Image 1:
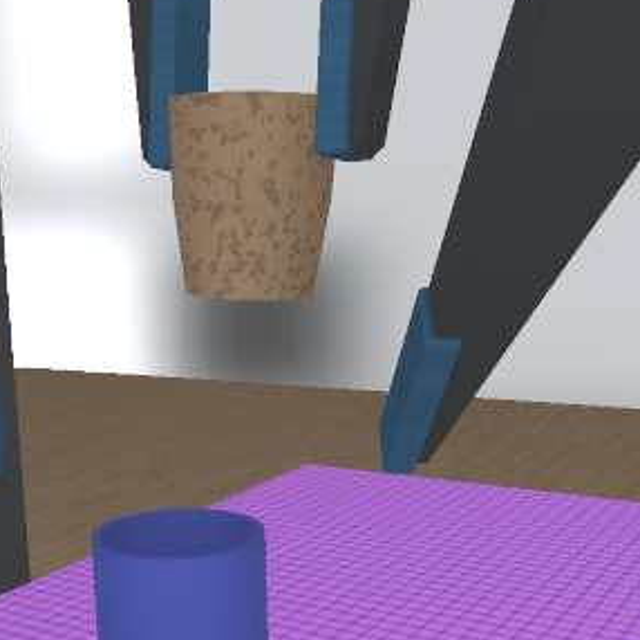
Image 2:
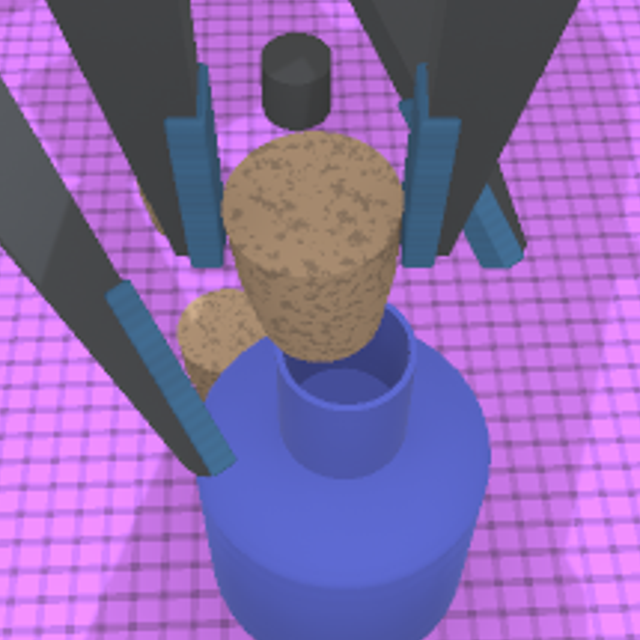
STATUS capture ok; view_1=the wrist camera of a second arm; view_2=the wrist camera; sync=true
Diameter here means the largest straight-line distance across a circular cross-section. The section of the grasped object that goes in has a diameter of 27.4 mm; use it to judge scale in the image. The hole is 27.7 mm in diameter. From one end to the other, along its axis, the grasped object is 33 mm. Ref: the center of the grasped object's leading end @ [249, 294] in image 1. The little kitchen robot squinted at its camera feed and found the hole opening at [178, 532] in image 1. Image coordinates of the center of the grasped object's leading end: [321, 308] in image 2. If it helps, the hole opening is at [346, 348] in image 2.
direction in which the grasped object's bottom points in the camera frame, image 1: [-0.01, 0.97, 0.24]
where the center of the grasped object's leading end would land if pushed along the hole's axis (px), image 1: [255, 514]
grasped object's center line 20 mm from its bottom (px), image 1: [252, 176]
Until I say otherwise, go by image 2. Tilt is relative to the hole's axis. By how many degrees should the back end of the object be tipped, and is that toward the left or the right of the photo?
3°, toward the right.
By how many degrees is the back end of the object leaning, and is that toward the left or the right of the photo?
3°, toward the left.
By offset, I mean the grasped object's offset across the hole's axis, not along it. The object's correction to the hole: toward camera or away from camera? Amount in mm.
Away from camera, 16.0 mm.
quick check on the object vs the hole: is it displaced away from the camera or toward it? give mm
toward the camera, 16.0 mm
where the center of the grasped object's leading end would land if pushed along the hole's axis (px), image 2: [320, 413]
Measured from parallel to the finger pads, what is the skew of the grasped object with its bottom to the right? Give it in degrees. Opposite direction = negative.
+3
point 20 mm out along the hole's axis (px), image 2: [348, 297]
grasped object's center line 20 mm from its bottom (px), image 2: [316, 246]
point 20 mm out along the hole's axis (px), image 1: [173, 420]
